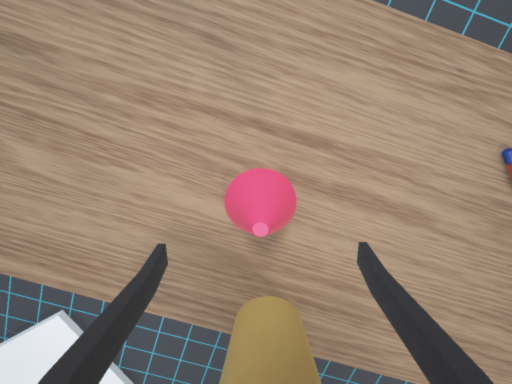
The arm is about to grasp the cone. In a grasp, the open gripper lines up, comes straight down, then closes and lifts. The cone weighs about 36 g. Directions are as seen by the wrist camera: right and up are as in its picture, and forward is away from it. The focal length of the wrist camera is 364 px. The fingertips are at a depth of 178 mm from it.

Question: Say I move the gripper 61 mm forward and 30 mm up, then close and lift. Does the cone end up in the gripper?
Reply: No.

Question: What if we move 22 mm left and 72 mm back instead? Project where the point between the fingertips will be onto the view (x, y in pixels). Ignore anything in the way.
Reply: (191, 295)

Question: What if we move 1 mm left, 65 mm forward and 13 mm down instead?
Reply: (259, 256)

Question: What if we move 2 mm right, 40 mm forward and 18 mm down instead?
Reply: (264, 271)

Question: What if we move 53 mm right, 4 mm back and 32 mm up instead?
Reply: (373, 186)

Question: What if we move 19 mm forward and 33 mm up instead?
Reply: (261, 186)

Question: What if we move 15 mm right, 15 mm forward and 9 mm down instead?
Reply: (290, 265)

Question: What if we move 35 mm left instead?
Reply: (189, 253)

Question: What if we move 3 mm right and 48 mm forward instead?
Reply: (265, 240)
